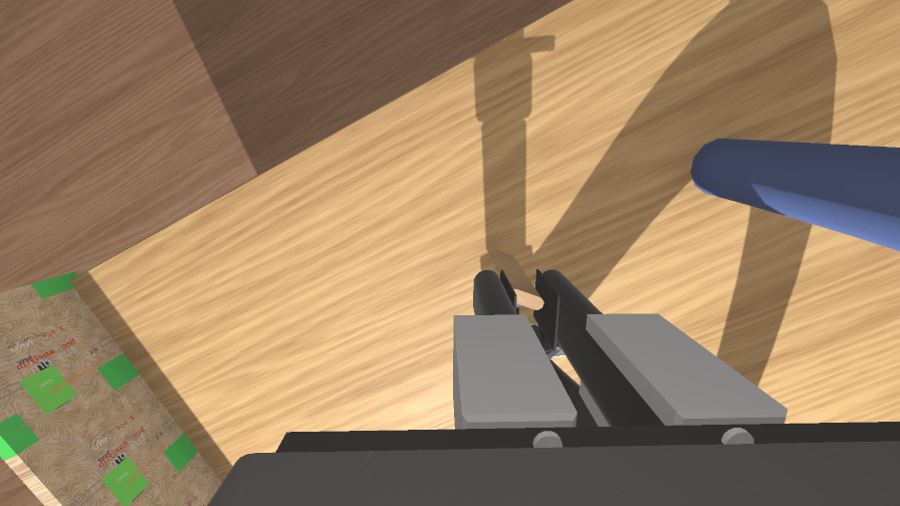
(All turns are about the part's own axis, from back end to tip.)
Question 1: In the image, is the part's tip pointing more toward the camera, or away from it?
away

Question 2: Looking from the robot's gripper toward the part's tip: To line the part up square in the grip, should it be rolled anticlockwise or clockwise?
anticlockwise
